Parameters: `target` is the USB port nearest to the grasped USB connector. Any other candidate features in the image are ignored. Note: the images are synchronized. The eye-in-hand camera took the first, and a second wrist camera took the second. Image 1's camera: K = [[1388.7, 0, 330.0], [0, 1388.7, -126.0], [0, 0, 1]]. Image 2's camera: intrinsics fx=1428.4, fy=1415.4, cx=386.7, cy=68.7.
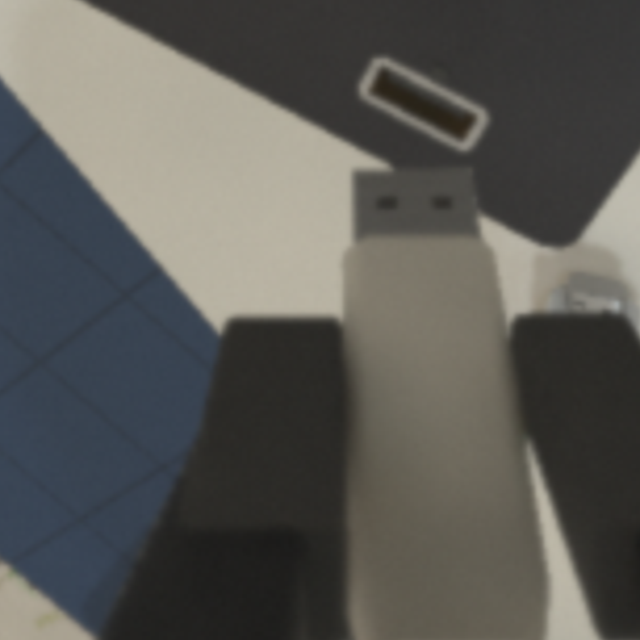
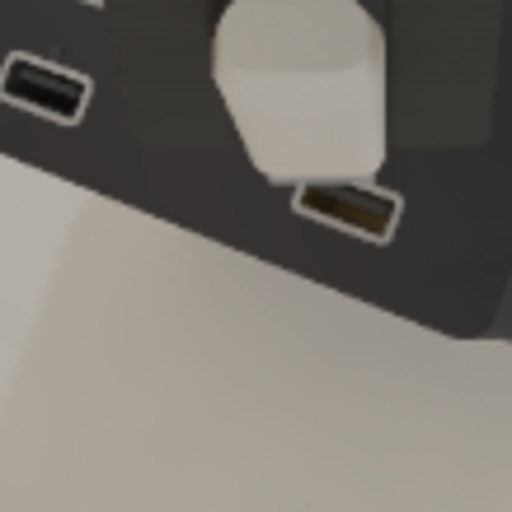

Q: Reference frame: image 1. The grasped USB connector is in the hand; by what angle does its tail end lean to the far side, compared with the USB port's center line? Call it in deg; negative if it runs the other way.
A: -10
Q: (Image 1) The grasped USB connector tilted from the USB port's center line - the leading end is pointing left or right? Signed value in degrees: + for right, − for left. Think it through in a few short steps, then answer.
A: Leading end at [411, 185]
30 mm back along its center line: [432, 416]
If it were straight, that would be at [310, 421]
The difference has a component of 109.0 px right
At about 12.48 px/mm, that's 109.0 / 12.48 = 8.7 mm
Its tail end leans asin(8.7 / 30) = 17° that way, so its leading end points left
=> -17
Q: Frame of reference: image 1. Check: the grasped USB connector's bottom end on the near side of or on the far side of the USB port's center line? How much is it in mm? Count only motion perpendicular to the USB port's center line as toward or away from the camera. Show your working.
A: Image 1: leading end at [411, 185], USB port at [422, 103]
Image 2: leading end at [323, 165], USB port at [347, 203]
Let g be the gap along the axis, d the offset away from image 1's camera, and s the offset to the right in image 1
s ≈ 2.3 mm
In image 1 it looks 7.8 mm out along the axis: 0.65 g + 0.76 d - 0.01 s = 7.8
In image 2 it looks -3.6 mm across the axis (down is positive): 1.0 d + 0.04 s = -3.6
Solving: g = 16.4 mm, d = -3.7 mm
=> 3.7 mm to the near side
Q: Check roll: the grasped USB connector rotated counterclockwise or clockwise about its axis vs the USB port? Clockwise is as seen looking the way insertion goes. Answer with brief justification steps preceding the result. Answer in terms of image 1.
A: Across its leading end, its midline runs from [351, 186] to [470, 184]
Matched to the USB port, that would run from [355, 167] to [465, 203]
So it's rolled about 22° counterclockwise
=> Counterclockwise
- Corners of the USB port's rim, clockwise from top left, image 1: [381, 63], [480, 115], [463, 143], [366, 92]
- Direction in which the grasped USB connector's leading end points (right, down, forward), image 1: [0.00, -0.42, 0.91]
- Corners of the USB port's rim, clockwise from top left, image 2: [311, 169], [396, 201], [383, 238], [298, 205]
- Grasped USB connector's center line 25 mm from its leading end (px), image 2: [312, 114]
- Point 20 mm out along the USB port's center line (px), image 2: [283, 187]
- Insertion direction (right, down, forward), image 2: [0.33, 0.18, 0.93]
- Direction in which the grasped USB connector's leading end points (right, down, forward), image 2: [0.00, 0.26, 0.96]
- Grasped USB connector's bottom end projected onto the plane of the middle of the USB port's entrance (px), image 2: [372, 179]
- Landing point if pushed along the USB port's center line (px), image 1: [452, 89]
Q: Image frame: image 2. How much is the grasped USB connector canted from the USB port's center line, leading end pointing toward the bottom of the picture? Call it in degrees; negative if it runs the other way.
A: +10
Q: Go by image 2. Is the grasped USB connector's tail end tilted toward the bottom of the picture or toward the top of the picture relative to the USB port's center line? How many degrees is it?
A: 10 deg up
